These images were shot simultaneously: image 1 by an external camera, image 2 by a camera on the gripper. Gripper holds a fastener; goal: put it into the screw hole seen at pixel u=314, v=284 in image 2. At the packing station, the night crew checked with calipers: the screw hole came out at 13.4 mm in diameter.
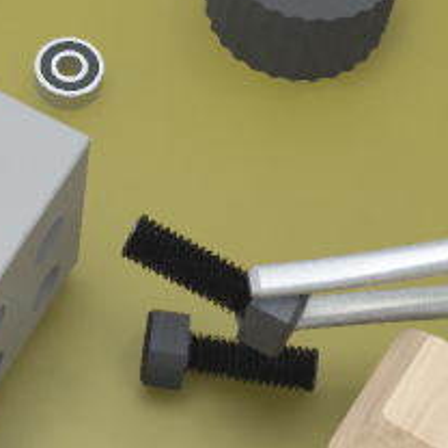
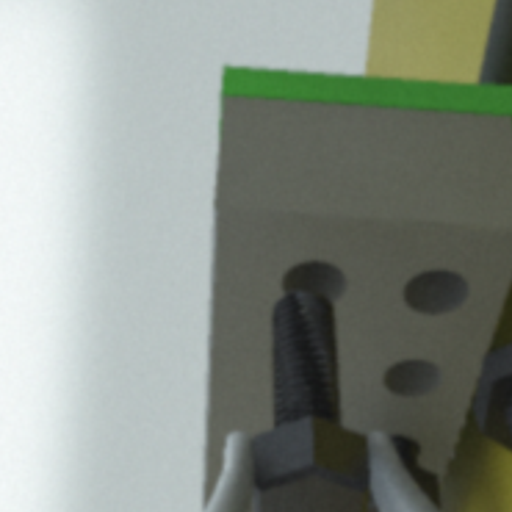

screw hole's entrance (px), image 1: (49, 240)
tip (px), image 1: (132, 234)
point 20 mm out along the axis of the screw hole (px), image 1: (122, 279)
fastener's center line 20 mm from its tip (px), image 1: (206, 274)
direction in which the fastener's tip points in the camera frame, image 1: [-0.86, -0.46, 0.22]
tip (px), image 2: (303, 310)
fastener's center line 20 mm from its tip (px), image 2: (306, 394)
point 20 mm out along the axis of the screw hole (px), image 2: (313, 359)
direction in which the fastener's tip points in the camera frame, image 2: [0.00, -0.77, 0.64]
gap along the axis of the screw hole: 16.9 mm
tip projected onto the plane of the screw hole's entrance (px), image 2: (304, 247)
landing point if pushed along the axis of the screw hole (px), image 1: (70, 203)
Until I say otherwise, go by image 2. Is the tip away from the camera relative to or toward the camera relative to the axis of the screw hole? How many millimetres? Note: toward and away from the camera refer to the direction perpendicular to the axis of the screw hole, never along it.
toward, 10.3 mm
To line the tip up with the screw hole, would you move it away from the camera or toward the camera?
away
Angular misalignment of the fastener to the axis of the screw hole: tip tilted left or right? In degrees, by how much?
left, 2 deg
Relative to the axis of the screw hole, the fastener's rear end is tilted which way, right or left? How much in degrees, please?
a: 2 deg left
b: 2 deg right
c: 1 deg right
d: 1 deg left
b
